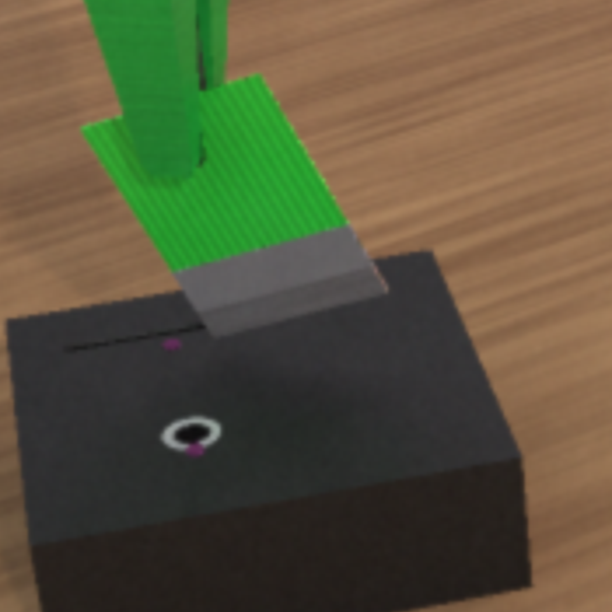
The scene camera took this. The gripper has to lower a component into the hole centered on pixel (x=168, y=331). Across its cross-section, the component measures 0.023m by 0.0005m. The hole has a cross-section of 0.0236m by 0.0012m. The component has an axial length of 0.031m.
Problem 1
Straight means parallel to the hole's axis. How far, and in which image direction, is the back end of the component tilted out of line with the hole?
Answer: 22° to the left
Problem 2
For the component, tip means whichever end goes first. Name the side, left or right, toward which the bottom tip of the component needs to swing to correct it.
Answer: left
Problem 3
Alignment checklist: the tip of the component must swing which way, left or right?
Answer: left
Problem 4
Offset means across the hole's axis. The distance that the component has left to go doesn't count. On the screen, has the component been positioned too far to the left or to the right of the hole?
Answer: It has been positioned too far to the right.
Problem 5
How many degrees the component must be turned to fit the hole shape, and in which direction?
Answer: 26° counterclockwise
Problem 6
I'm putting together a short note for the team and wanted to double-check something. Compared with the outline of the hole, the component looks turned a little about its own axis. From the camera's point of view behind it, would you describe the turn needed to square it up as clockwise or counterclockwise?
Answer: Counterclockwise
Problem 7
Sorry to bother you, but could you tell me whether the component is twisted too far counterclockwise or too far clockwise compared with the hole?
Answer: Clockwise
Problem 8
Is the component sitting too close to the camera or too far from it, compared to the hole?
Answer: Too close
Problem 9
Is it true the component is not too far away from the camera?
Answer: Yes
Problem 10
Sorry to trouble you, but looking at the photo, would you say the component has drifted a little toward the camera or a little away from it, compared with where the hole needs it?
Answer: toward
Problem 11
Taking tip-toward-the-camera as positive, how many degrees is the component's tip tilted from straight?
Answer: -2 degrees
